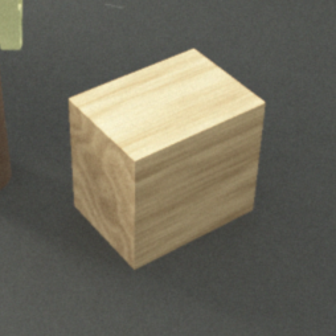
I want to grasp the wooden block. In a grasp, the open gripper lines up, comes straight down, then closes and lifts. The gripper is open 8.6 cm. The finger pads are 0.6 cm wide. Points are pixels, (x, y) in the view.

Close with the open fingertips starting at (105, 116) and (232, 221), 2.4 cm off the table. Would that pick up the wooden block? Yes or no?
Yes
